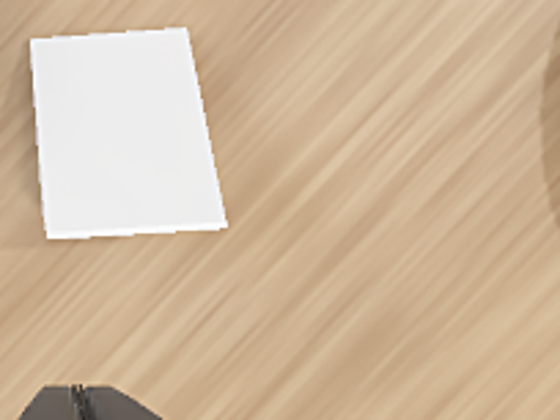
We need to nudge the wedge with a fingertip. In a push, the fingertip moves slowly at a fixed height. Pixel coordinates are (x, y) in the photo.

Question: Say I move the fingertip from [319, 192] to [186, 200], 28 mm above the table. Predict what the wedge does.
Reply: It slides, and turns clockwise by about 15° (seen from above).

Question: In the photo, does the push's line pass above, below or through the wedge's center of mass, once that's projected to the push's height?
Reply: Below it
